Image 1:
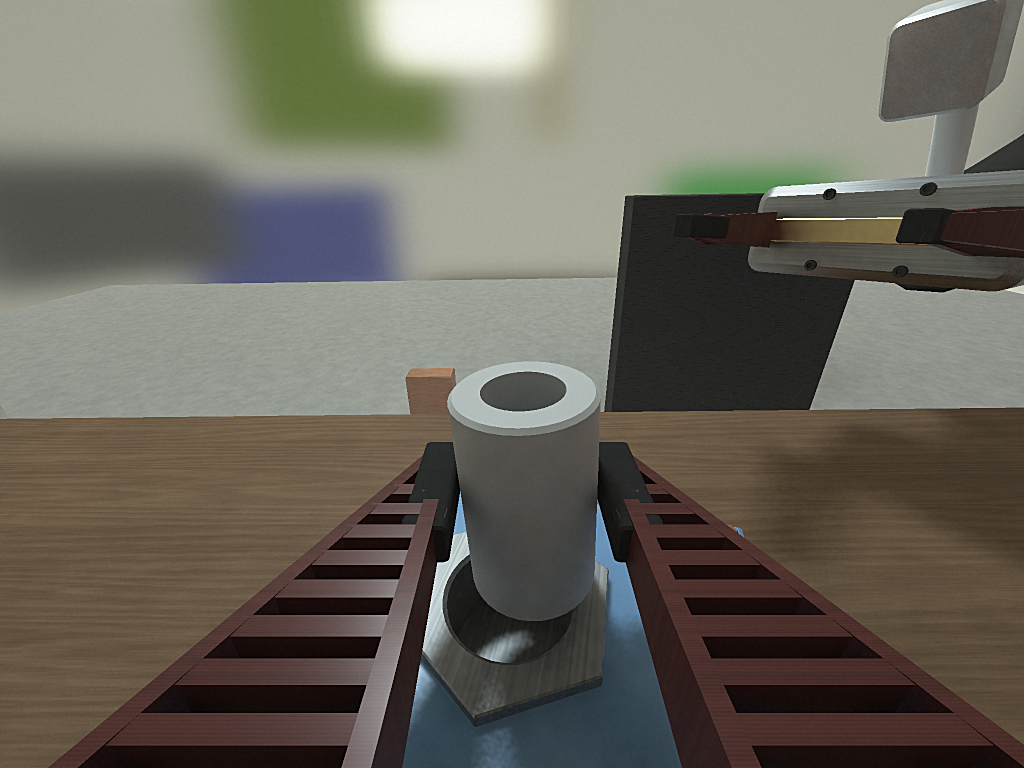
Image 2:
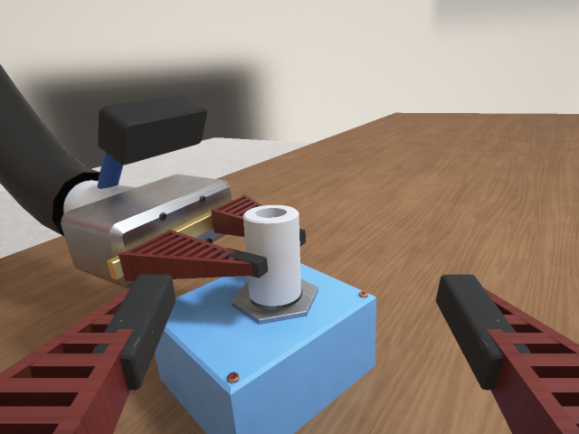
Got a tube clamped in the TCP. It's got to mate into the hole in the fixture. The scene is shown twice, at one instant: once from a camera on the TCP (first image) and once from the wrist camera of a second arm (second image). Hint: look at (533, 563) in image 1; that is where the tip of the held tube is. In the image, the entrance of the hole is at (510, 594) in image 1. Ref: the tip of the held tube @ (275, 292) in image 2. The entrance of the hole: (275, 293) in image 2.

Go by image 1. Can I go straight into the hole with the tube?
No. Tilt the tube's rear end 3° to the right, pivoting on its bottom. Shift the tube 5.8 mm to the left and 4.6 mm nearer to the camera. Then slide it straight in.
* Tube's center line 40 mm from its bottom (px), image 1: (525, 429)
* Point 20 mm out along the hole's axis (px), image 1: (508, 535)
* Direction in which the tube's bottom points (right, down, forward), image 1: [0.07, 0.90, 0.44]
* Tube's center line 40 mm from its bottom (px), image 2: (271, 228)
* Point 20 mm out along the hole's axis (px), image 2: (272, 264)
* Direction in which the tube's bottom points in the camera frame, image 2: [0.03, 0.95, 0.32]
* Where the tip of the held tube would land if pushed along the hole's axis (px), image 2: (275, 300)
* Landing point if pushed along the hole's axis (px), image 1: (532, 578)
